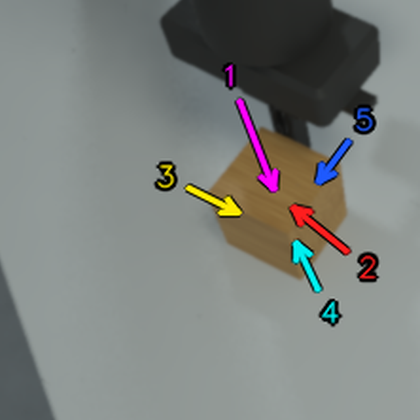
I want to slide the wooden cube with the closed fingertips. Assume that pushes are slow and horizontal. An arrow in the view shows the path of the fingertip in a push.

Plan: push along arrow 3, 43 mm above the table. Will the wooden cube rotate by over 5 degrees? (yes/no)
yes
